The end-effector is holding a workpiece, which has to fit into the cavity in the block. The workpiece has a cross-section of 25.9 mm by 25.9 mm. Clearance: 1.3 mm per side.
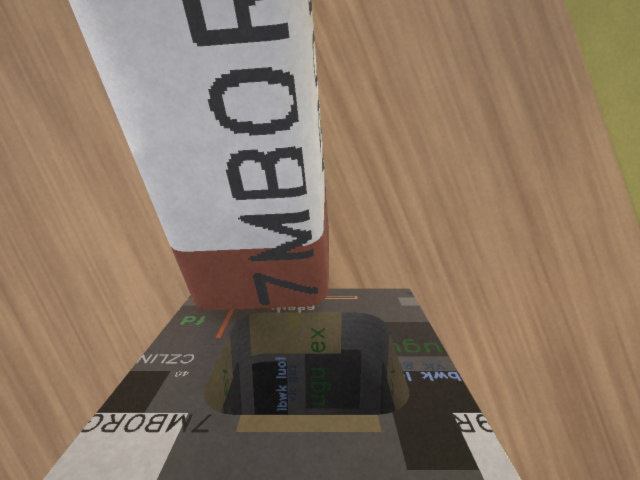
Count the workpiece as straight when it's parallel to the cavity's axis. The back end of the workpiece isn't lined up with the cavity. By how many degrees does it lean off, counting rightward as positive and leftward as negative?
-7°

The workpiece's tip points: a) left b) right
b

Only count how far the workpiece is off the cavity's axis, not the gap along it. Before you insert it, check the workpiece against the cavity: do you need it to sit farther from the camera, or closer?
Closer

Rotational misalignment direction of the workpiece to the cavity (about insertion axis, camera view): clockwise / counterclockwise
clockwise

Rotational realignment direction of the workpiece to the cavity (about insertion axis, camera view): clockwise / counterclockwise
counterclockwise

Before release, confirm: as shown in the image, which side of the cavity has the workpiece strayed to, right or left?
Left

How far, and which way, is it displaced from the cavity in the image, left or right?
7.2 mm left

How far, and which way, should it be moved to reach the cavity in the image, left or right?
7.2 mm right

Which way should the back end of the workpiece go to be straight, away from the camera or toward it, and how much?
Away from the camera, 22 degrees.

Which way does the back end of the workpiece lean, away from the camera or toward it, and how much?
Toward the camera, 22 degrees.

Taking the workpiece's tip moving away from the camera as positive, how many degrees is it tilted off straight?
22°
